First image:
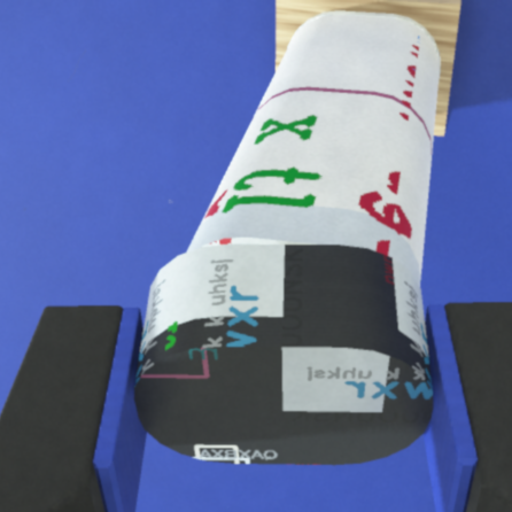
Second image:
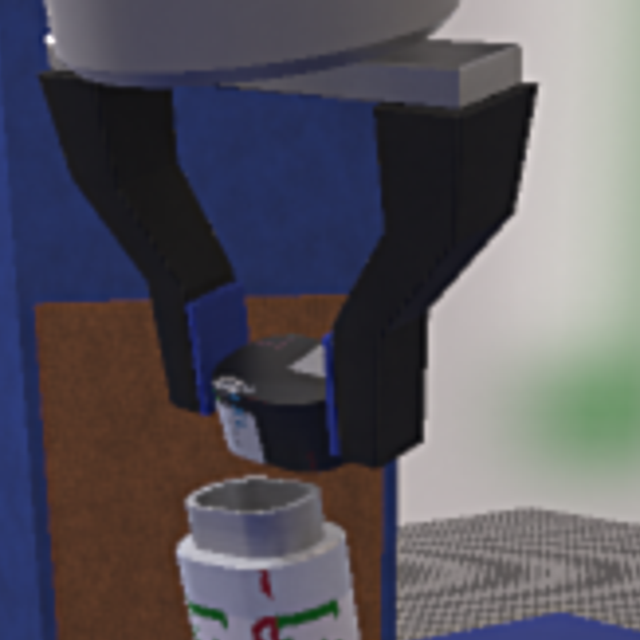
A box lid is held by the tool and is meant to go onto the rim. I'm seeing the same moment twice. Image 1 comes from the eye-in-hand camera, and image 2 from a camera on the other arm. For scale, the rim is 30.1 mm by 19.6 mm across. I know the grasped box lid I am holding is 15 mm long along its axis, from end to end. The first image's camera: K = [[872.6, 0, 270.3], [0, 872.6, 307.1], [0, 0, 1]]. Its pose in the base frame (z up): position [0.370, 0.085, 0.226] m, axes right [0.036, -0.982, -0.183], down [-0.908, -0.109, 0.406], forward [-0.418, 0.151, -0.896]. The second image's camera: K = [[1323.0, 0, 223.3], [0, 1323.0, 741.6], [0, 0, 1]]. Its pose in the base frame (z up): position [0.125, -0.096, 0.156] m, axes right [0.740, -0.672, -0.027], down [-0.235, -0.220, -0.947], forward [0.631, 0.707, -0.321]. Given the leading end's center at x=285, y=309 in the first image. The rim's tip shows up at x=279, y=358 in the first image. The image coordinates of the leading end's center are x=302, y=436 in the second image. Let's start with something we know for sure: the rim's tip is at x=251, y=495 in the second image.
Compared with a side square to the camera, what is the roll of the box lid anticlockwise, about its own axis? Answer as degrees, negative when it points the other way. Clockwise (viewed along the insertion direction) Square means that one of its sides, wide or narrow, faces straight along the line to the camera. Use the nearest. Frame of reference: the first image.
1
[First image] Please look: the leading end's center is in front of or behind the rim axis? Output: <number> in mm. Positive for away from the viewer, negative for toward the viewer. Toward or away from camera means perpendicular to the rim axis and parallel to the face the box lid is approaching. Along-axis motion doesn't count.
-14.9
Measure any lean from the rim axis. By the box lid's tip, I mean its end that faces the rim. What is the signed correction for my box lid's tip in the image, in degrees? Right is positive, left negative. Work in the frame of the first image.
11°
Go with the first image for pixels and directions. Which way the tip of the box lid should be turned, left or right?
It should be turned to the right.
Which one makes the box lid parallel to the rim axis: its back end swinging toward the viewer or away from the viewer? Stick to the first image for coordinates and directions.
Toward
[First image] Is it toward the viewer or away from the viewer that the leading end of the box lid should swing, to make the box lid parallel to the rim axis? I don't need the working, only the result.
Away
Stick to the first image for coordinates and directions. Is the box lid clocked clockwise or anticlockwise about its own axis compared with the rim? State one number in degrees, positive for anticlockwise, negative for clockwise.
0
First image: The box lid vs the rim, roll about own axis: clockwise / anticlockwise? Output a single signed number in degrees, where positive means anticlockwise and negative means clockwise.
0
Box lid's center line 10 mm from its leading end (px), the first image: x=283, y=372
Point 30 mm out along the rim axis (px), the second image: x=225, y=346
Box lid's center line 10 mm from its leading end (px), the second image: x=293, y=392
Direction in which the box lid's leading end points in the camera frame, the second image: [0.23, 0.72, 0.66]
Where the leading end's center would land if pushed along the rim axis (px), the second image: x=308, y=473
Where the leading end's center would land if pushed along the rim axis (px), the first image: x=295, y=274
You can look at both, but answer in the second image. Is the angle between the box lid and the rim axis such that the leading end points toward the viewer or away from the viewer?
Away
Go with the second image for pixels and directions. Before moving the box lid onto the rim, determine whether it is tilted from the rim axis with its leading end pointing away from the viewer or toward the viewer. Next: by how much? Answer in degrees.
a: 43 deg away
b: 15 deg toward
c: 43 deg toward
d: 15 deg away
d
